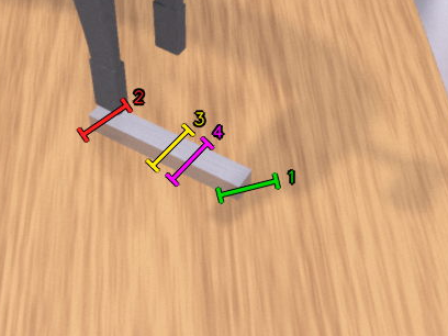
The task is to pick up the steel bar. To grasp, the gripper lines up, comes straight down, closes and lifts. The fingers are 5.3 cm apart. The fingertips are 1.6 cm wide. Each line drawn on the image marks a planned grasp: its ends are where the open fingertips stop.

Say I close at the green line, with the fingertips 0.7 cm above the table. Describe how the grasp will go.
It slips out as the fingers close.
